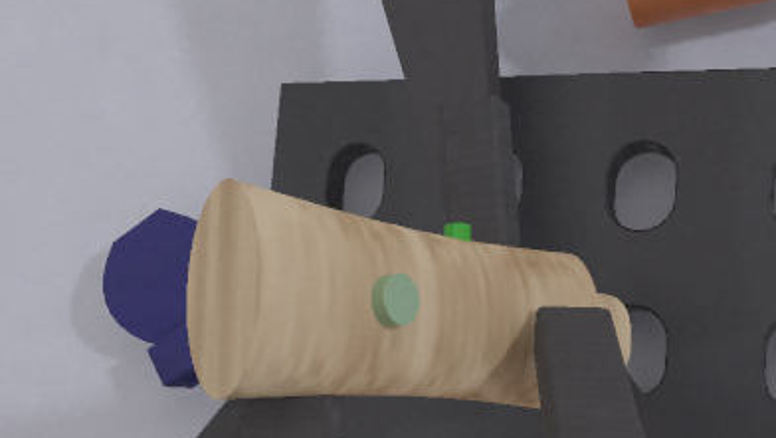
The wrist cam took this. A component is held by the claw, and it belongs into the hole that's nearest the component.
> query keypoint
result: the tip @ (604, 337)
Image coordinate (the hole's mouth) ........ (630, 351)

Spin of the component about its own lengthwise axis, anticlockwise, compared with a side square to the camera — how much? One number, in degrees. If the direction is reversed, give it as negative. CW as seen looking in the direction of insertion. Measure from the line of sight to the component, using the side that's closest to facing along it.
10
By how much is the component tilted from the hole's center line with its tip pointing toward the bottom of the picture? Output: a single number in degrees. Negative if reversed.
1
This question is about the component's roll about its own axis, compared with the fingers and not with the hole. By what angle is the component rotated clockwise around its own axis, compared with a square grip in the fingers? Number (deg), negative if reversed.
-2
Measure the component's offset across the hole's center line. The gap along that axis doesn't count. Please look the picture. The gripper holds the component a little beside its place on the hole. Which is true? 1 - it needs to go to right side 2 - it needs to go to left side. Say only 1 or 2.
1
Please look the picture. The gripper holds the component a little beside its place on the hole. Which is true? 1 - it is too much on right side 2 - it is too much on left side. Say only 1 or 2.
2
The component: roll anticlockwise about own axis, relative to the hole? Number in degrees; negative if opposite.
5
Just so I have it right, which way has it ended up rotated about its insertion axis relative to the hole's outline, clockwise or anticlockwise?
Anticlockwise
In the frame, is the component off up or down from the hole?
up
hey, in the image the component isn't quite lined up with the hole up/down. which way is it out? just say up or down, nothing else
up
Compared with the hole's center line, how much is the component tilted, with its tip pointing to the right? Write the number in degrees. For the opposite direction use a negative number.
22
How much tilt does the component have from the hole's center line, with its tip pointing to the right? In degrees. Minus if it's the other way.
22
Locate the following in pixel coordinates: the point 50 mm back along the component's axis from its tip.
(378, 307)
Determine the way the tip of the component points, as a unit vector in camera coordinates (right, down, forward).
[0.69, 0.12, 0.71]
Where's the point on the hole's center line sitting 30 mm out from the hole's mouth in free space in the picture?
(595, 338)
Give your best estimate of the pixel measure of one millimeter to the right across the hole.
6.0
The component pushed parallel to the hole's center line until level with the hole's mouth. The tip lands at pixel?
(623, 344)
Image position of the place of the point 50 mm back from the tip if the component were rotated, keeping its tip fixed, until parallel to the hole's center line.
(519, 305)
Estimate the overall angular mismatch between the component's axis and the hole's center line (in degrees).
22 degrees
